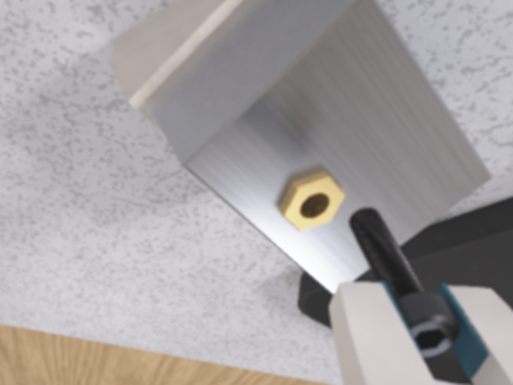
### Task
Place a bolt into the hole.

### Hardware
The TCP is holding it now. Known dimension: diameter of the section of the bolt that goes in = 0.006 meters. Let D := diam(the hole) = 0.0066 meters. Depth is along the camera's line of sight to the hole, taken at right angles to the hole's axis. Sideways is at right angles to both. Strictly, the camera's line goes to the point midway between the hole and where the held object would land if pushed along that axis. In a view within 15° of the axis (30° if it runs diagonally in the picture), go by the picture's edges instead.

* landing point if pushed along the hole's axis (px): (337, 188)
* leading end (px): (363, 218)
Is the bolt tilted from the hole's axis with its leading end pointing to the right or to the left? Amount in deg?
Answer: right, 8 degrees
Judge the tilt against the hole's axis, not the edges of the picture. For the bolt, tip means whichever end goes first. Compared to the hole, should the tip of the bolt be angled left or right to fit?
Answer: Left.
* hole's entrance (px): (314, 206)
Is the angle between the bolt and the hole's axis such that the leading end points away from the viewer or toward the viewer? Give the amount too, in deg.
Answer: away, 8 degrees
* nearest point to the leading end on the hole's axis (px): (339, 237)
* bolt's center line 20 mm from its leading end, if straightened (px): (424, 288)
